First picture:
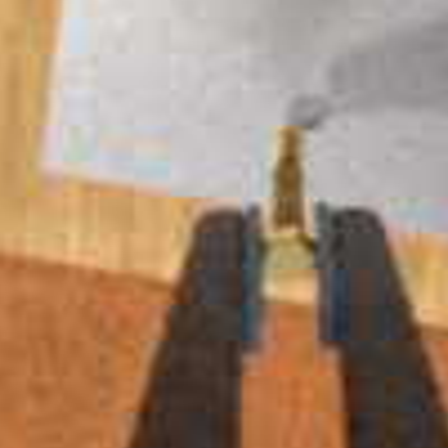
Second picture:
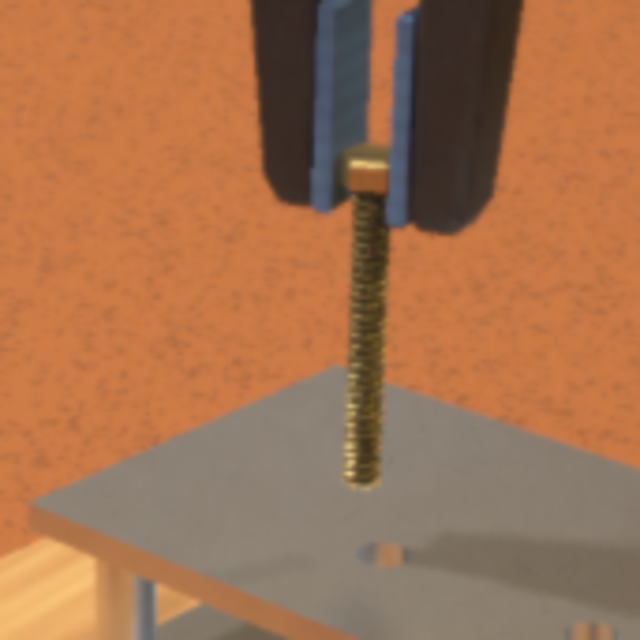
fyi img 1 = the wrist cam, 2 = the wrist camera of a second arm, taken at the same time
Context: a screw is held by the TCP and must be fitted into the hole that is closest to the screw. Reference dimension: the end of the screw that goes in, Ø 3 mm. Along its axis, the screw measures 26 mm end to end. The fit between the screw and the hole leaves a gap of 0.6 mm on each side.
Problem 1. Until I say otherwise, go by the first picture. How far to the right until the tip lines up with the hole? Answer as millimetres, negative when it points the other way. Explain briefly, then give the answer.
Tip at (287, 137), hole at (307, 113)
Gap along the axis ≈ 5.7 mm
Pushed straight in, it lands at (287, 114)
Its miss has a component of 20.0 px to the left
Scale that way ≈ 9.53 px/mm
Offset = 20.0 / 9.53 = 2.1 mm
Final answer: 2.1
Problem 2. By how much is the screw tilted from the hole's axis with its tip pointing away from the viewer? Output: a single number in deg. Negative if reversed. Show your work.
Tip at (287, 137)
20 mm back along its center line: (289, 231)
If it were straight, that would be at (289, 231)
The difference has a component of 0.0 px away from the viewer
At about 9.72 px/mm, that's 0.0 / 9.72 = 0.0 mm
Its tail end leans asin(0.0 / 20) = 0° that way
Final answer: 0
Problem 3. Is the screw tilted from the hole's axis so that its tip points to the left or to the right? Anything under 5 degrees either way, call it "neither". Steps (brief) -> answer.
Tip at (287, 137)
20 mm back along its center line: (289, 231)
If it were straight, that would be at (289, 231)
The difference has a component of 0.0 px to the right
At about 11.06 px/mm, that's 0.0 / 11.06 = 0.0 mm
Its tail end leans asin(0.0 / 20) = 0° that way
Final answer: neither
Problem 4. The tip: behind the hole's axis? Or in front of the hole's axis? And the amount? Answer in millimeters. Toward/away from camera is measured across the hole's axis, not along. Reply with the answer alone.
0.0 mm
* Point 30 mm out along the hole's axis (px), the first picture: (313, 253)
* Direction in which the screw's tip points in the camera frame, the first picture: [-0.02, -0.50, 0.87]
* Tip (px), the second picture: (361, 481)
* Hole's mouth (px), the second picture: (384, 554)
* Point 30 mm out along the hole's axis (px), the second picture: (399, 180)
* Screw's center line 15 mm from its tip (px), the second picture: (368, 296)
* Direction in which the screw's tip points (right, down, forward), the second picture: [0.01, 0.88, 0.48]
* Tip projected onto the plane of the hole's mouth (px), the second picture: (359, 548)
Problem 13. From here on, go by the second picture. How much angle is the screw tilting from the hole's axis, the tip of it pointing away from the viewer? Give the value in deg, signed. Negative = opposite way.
0
